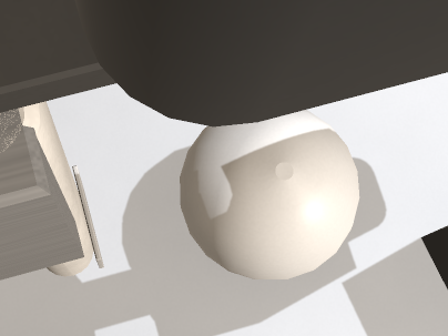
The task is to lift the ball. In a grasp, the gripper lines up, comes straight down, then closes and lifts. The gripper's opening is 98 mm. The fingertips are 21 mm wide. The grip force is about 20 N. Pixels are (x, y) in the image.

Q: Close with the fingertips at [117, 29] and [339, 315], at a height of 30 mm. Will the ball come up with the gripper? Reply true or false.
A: true
